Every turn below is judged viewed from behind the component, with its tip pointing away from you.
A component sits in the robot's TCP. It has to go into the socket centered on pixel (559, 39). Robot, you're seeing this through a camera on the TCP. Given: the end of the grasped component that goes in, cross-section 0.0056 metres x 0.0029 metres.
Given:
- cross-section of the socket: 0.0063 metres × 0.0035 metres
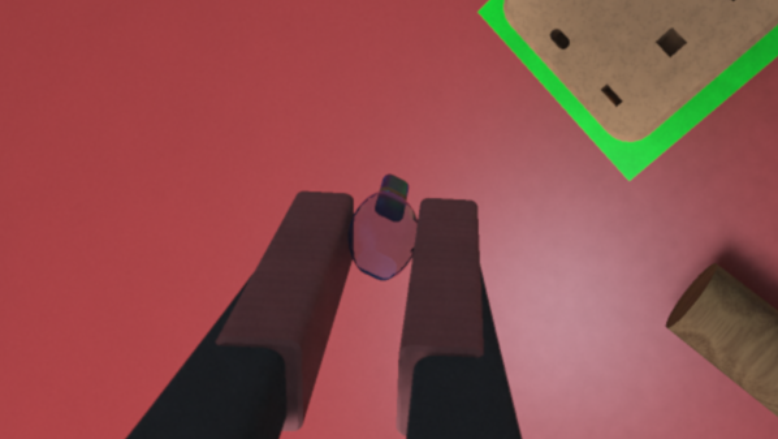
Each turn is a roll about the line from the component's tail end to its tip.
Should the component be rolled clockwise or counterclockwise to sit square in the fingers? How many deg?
counterclockwise, 26°

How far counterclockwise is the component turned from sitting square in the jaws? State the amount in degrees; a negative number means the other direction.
-26
